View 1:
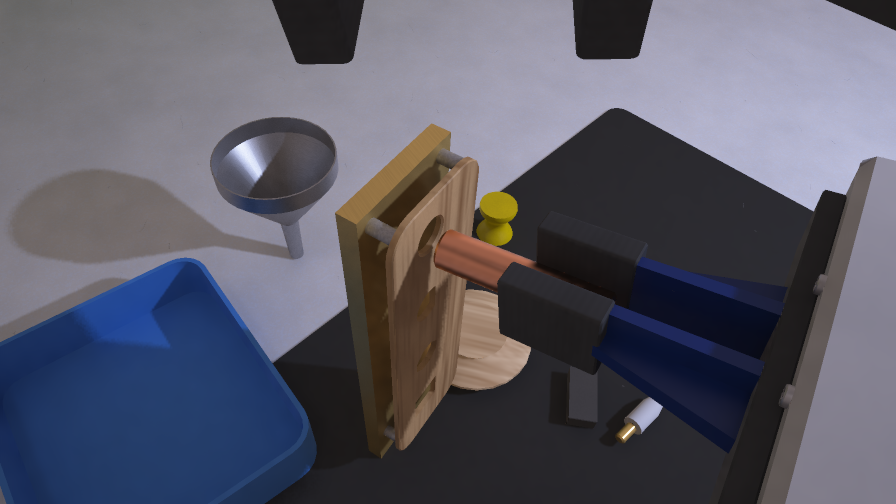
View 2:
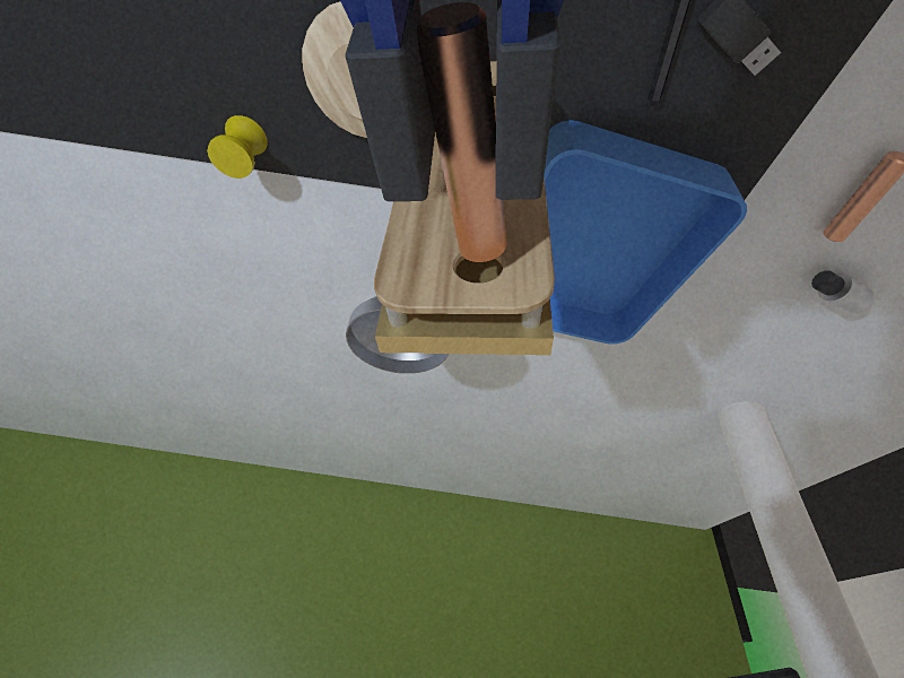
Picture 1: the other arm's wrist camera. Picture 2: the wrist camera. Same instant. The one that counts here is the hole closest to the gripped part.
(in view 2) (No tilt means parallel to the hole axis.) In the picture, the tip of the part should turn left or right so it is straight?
left
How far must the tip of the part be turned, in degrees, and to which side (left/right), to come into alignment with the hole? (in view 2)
6 degrees, left
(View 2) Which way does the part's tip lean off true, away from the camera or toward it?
Away
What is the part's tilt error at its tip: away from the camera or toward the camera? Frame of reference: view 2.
The tip is off by 2° away from the camera.
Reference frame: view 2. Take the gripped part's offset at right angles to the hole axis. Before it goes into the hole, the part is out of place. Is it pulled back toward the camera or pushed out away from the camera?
Pushed out
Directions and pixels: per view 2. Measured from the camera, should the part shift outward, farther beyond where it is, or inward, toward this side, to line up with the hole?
Inward
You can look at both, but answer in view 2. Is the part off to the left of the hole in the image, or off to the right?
It's off to the right.
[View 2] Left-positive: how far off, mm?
-1 mm
